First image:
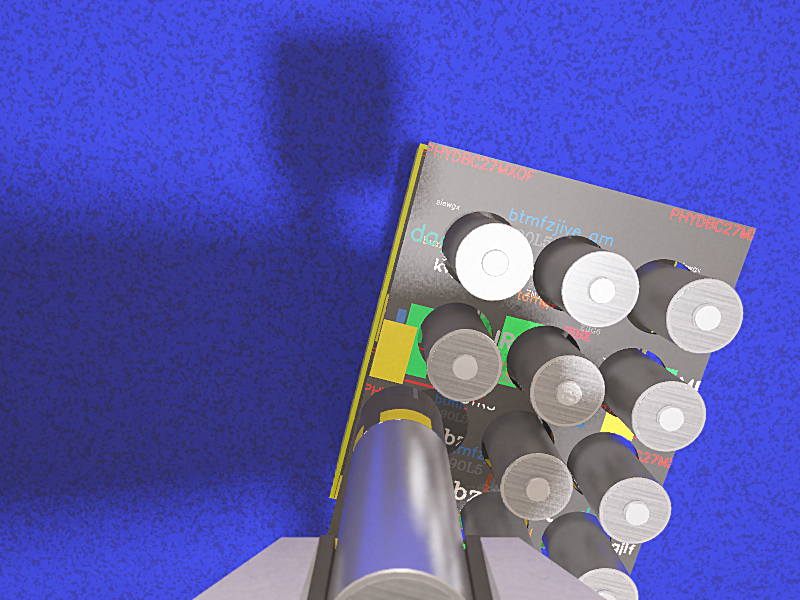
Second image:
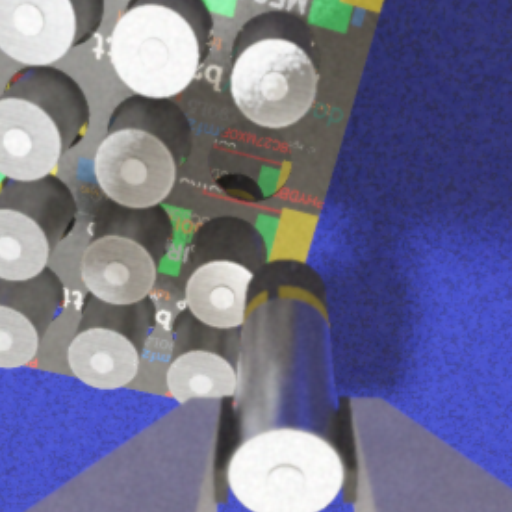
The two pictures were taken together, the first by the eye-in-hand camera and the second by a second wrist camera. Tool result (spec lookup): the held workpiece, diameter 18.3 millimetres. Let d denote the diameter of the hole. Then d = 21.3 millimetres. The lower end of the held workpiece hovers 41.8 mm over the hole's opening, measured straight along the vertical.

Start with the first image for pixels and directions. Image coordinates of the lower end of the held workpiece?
x=400, y=425

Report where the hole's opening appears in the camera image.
x=431, y=424

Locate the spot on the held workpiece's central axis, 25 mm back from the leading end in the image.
x=400, y=479

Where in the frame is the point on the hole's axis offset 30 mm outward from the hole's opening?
x=437, y=471

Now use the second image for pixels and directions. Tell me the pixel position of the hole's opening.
x=250, y=162

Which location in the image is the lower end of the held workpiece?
x=285, y=295

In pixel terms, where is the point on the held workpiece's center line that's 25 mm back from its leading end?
x=285, y=351

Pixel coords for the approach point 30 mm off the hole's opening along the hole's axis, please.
x=245, y=204

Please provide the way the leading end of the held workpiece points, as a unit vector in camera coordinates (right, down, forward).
[0.00, -0.55, 0.84]

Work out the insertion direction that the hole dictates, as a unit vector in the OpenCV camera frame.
[0.00, -0.55, 0.84]

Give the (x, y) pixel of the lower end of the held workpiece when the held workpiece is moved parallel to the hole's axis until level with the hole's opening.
x=285, y=224

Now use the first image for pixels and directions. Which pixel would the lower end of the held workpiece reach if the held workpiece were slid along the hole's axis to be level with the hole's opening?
x=400, y=368

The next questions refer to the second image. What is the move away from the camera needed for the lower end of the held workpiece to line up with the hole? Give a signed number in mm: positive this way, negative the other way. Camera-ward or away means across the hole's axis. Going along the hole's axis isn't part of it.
-16

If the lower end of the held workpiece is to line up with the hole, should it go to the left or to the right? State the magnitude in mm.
10 mm left
